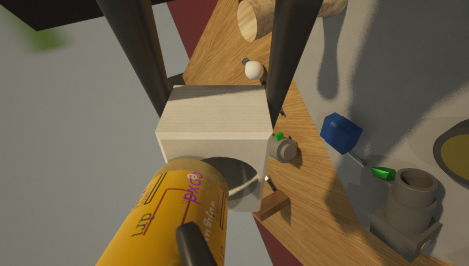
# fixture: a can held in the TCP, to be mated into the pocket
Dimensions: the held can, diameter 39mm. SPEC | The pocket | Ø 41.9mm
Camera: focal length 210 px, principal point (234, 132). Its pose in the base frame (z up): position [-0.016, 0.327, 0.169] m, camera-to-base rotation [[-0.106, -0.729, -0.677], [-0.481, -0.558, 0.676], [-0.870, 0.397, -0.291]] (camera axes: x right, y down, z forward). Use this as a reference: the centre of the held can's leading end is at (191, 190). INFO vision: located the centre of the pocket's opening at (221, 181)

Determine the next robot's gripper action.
Swing the can's back end 4° right and 20° to the far side, pivoting on its leading end. Shift the can 15.7 mm right and 2.7 mm to the far side. Then slide it straight in.
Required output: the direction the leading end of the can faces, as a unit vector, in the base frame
[-0.35, 0.83, -0.43]
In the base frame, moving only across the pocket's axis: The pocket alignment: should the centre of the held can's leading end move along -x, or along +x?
-x
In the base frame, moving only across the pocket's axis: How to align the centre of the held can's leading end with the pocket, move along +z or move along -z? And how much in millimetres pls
-z, 12.7 mm
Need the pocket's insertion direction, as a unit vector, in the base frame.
[0.00, 0.88, -0.48]
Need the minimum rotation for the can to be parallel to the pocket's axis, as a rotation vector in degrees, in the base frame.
[-1, -10, -18]
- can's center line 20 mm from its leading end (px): (181, 219)
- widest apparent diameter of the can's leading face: 69 px
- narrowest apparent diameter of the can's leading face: 55 px
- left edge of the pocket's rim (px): (183, 178)
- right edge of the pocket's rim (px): (258, 184)
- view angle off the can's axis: 39°
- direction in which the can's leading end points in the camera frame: [0.02, -0.38, 0.93]
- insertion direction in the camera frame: [0.00, -0.68, 0.73]
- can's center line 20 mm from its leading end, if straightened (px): (184, 230)
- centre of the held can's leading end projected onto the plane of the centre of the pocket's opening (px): (193, 176)
